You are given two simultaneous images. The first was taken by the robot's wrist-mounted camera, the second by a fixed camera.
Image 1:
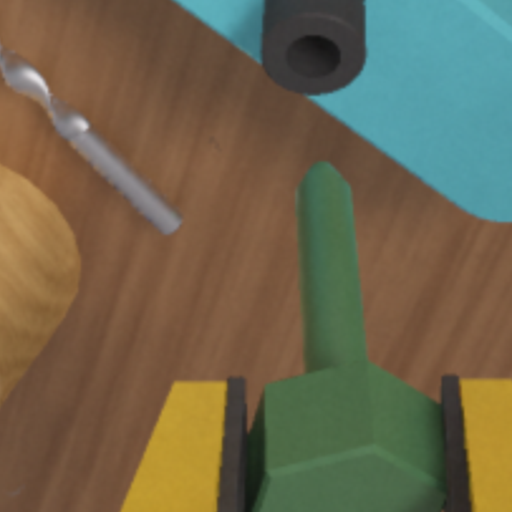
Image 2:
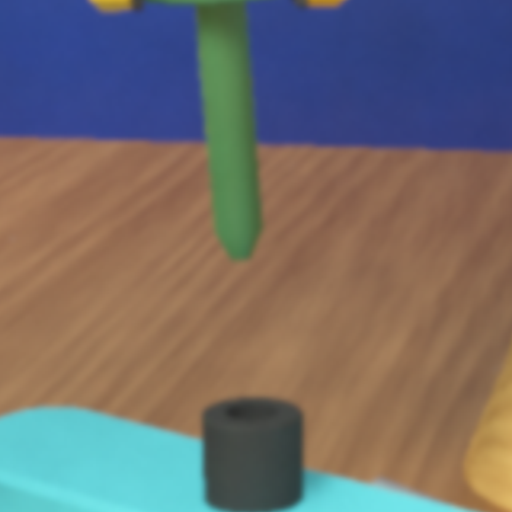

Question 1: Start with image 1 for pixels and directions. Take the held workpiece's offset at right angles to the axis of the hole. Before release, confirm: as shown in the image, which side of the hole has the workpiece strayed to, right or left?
Right

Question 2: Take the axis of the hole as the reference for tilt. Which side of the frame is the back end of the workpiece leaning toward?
Right

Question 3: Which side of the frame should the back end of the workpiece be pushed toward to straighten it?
Left

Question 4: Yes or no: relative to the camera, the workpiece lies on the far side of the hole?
No

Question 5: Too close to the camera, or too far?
Too close.
